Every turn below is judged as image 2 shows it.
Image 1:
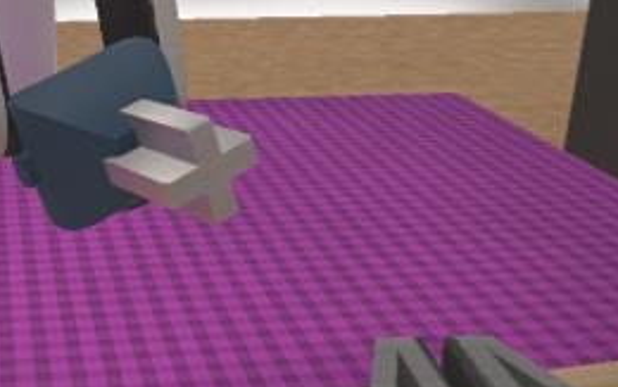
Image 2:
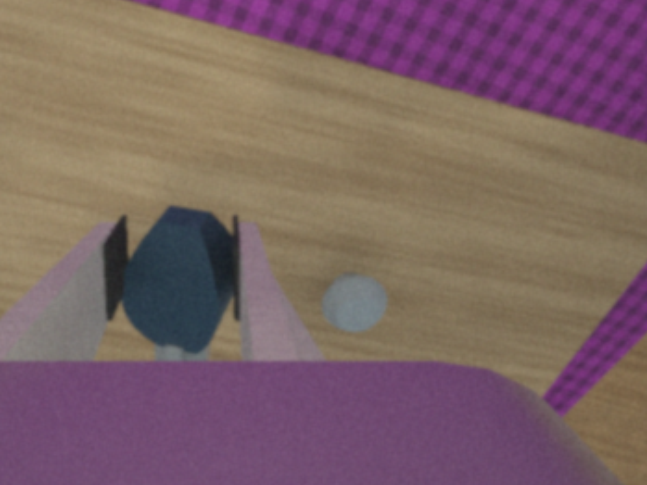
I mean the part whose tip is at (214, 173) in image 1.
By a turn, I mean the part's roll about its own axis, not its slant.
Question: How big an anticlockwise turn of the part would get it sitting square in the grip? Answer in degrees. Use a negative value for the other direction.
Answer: 16

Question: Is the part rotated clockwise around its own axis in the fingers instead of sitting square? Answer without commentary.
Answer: Yes
